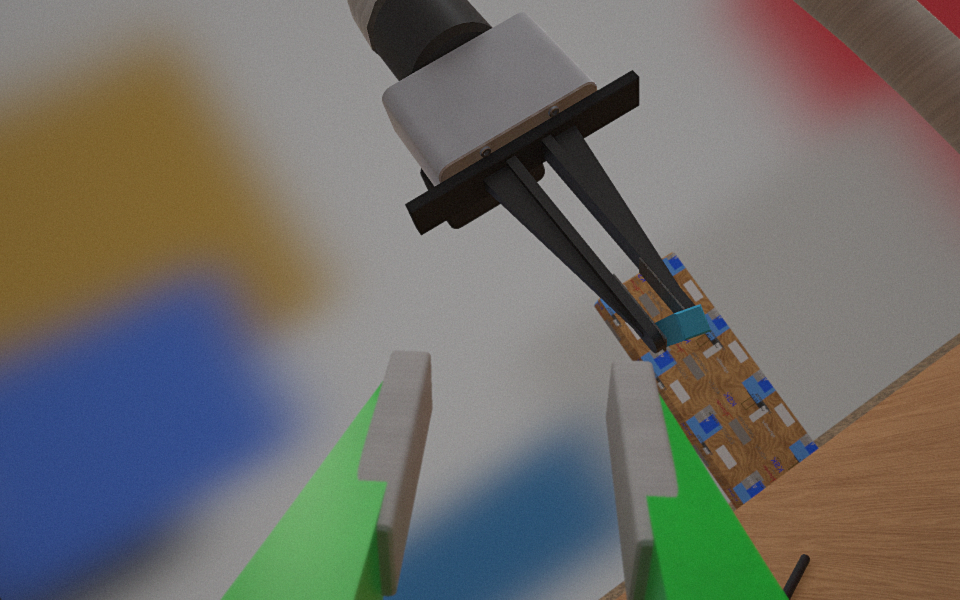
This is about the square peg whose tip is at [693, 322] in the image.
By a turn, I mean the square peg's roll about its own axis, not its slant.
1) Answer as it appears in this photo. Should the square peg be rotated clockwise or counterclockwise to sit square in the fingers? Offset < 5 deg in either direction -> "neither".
Counterclockwise
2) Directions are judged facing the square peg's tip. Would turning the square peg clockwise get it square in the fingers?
No
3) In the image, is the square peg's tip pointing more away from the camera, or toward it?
Toward
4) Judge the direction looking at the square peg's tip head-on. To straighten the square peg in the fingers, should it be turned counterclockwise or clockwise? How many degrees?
Counterclockwise, 12 deg
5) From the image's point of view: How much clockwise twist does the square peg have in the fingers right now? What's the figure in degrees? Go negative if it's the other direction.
12
